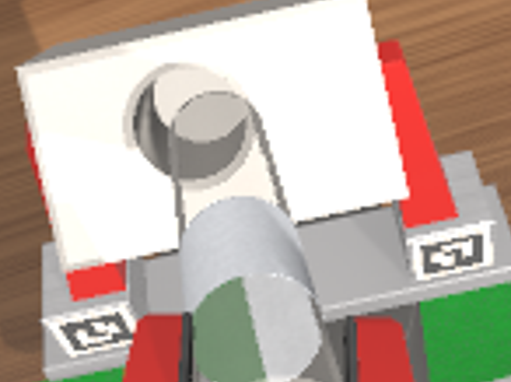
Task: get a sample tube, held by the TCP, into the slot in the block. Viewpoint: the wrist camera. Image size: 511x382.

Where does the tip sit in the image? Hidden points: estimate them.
[216, 132]

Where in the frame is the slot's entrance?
[188, 125]

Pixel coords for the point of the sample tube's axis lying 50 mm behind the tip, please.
[262, 366]

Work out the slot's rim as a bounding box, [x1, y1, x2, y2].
[132, 69, 245, 182]

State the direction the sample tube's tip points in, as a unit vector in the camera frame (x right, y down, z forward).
[-0.14, -0.26, 0.96]

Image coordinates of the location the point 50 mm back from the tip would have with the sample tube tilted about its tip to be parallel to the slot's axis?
[185, 245]

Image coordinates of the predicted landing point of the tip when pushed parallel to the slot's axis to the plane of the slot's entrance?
[217, 126]

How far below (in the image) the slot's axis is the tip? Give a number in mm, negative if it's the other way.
0.2

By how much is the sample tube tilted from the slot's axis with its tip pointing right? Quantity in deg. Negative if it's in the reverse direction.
-8

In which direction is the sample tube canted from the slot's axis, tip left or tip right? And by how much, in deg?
left, 8°

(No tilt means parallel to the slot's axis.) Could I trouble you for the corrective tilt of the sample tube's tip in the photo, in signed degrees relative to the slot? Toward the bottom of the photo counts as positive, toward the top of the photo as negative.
+14°

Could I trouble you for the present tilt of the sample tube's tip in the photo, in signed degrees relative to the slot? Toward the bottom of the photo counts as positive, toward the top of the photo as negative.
-14°

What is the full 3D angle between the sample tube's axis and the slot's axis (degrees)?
16°
